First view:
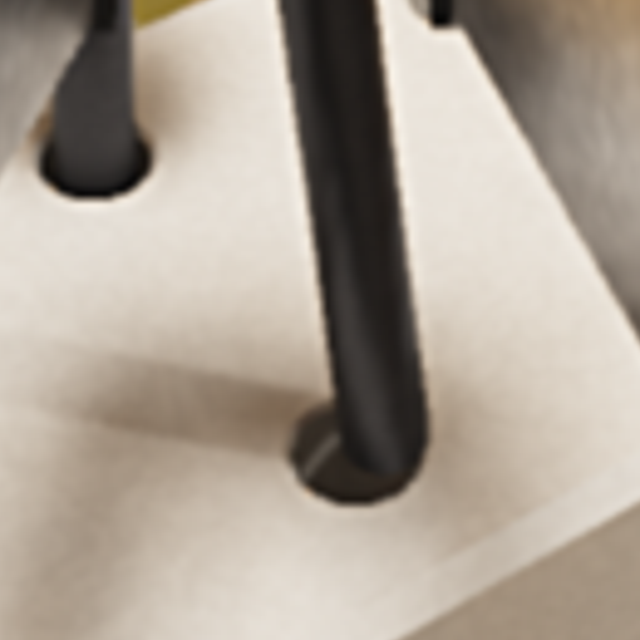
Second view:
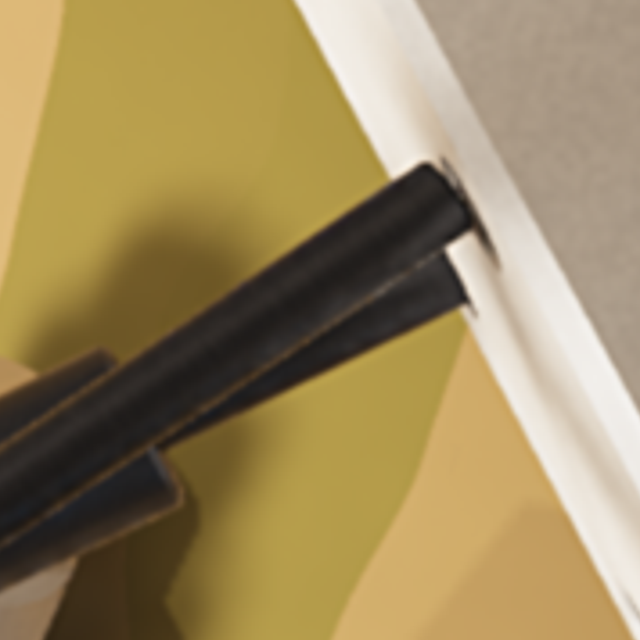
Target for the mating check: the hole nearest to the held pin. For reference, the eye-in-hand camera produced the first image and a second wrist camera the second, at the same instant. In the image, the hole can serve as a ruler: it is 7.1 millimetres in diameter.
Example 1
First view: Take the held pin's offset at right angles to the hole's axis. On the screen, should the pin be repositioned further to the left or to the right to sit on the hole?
It should be repositioned further to the left.
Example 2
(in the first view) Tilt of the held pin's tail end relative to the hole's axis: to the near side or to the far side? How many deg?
5.5 degrees to the near side
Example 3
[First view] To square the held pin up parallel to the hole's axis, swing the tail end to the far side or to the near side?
Far side
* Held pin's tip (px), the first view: (386, 439)
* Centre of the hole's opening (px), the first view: (354, 451)
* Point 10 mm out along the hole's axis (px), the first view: (357, 316)
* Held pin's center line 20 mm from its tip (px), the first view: (352, 188)
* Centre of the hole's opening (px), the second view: (471, 215)
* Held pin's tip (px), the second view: (451, 192)
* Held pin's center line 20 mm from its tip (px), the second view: (164, 386)
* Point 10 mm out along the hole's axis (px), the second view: (314, 293)
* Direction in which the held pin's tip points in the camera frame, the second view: [0.81, -0.56, -0.17]
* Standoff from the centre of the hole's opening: 0.5 mm
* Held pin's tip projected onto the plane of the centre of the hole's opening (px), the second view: (458, 188)
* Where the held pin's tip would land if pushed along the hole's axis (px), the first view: (385, 445)
